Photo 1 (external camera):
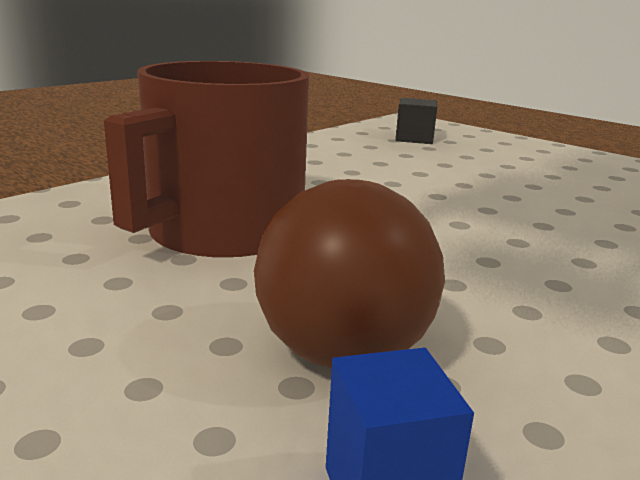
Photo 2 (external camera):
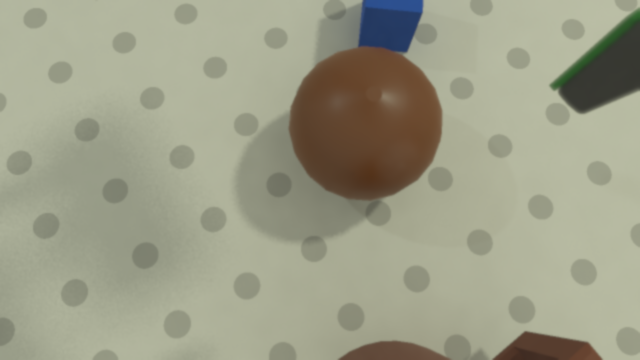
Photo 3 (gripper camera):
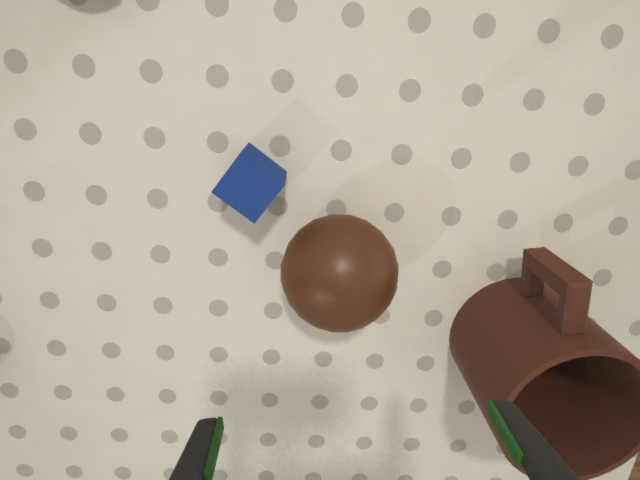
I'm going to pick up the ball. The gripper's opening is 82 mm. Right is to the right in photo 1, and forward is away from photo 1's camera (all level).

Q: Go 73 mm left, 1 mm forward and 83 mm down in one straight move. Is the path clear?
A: Yes
